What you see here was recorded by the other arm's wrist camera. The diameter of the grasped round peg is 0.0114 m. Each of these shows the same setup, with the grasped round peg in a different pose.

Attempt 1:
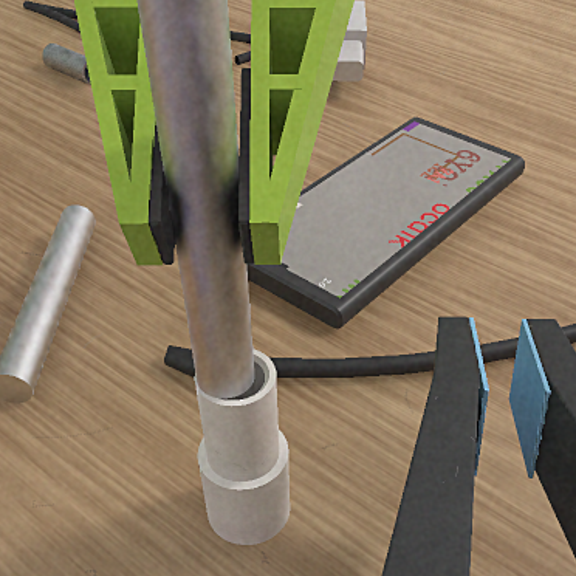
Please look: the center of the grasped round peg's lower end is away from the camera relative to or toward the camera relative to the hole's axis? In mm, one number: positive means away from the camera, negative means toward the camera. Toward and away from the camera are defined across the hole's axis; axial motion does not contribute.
-0.3
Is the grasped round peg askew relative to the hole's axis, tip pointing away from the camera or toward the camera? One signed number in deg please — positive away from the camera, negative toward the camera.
0.0
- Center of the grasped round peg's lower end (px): [225, 376]

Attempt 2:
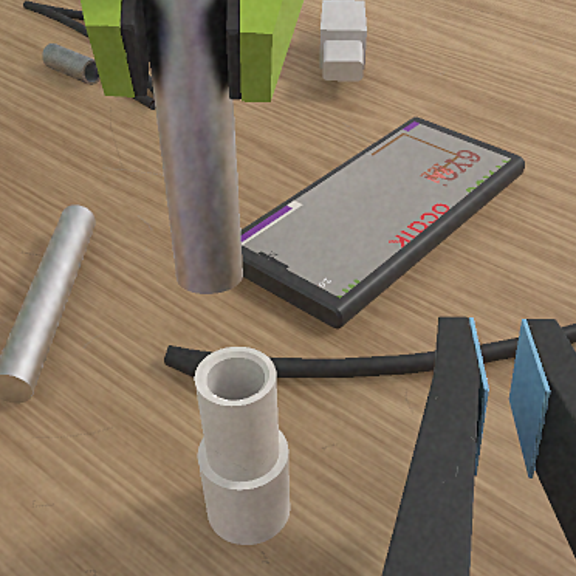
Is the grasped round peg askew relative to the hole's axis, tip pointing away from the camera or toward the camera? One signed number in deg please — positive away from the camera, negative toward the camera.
-7.1
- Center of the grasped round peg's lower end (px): [209, 275]

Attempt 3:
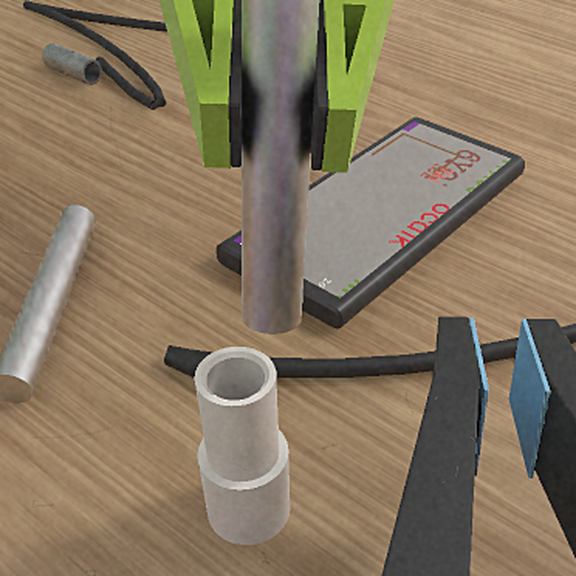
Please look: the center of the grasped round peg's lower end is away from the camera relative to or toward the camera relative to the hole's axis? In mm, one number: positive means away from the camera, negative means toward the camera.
4.2
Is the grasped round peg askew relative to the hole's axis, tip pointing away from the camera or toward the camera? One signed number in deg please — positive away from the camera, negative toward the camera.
-9.2
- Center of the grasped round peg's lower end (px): [271, 317]

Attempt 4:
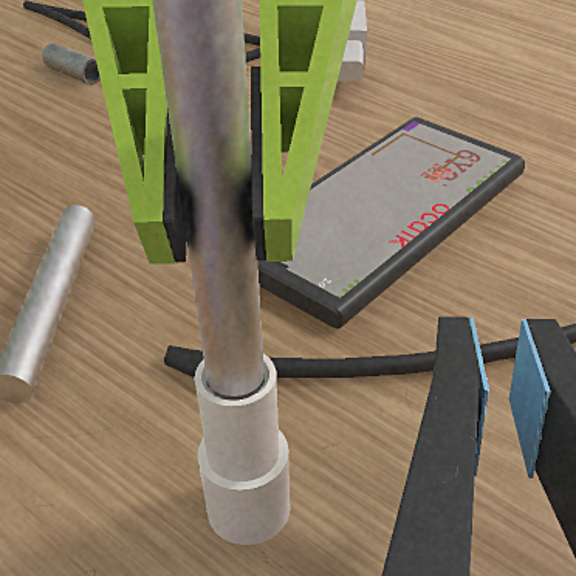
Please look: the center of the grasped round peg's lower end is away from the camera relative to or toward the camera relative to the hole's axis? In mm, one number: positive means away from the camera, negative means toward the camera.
0.0
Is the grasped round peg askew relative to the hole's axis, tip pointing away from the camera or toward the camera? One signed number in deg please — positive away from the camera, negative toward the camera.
0.0
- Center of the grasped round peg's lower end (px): [235, 374]

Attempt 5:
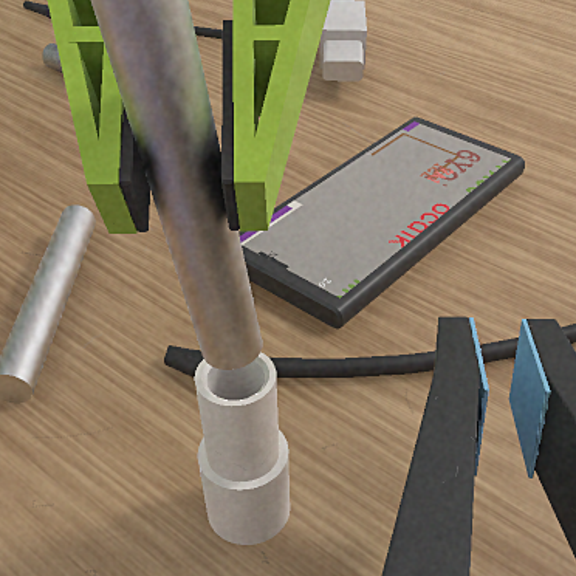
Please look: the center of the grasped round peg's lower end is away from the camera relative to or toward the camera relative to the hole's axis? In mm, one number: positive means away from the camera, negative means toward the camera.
-1.5
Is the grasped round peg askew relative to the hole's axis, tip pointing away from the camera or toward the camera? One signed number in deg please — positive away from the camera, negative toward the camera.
2.4
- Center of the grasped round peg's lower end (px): [232, 346]
